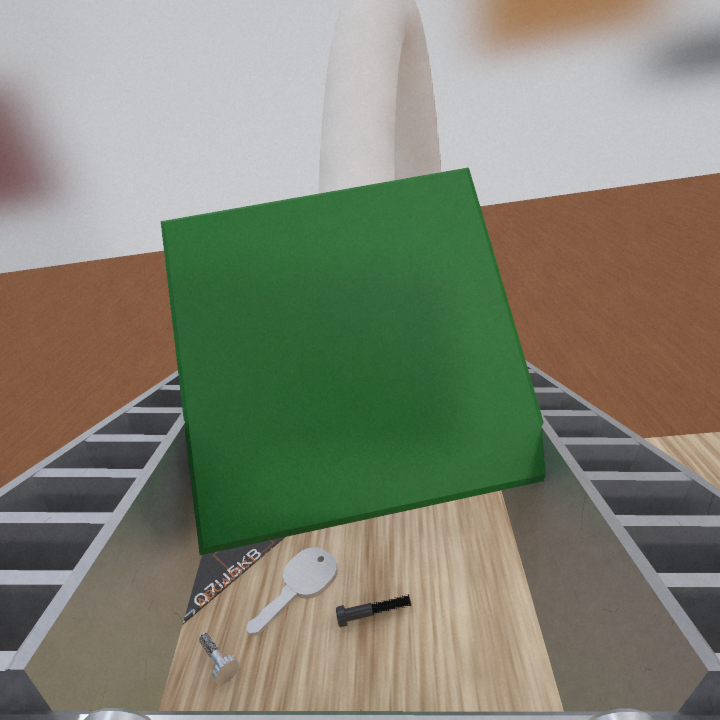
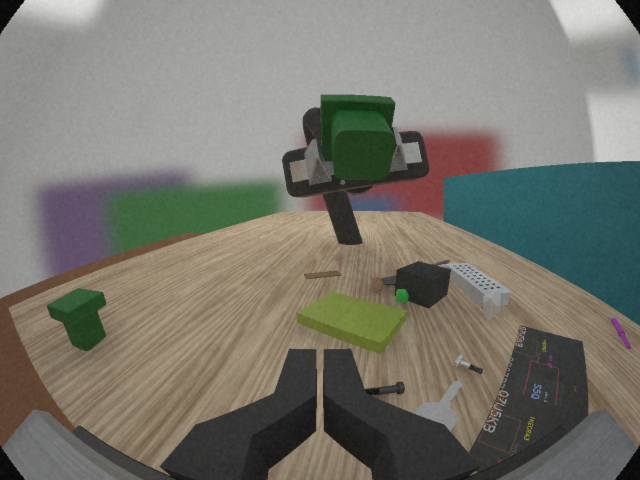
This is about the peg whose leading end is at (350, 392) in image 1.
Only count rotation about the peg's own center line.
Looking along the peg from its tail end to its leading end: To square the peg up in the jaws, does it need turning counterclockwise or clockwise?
clockwise
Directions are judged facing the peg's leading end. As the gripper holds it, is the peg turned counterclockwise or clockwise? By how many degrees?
12° clockwise
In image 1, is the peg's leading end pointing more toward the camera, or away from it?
away
